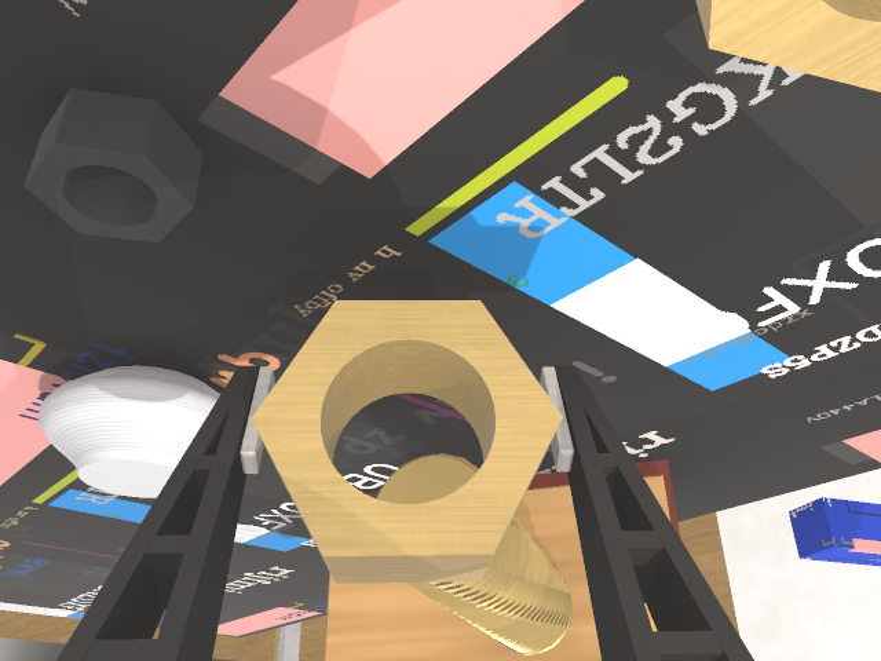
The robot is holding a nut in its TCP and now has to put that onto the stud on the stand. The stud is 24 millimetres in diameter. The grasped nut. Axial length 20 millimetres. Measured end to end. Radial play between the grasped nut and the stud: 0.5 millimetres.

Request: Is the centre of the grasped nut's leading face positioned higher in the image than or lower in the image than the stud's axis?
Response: higher
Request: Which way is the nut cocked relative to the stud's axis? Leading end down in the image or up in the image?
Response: up
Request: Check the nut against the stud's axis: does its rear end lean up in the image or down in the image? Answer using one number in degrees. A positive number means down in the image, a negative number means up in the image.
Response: 3
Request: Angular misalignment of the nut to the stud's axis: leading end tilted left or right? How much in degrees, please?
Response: left, 19°
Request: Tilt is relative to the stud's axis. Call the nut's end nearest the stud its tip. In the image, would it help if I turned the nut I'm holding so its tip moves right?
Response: Yes
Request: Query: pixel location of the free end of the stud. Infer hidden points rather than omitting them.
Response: (430, 514)
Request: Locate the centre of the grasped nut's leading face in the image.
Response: (408, 462)
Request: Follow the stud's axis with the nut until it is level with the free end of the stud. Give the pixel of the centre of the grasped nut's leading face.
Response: (433, 488)
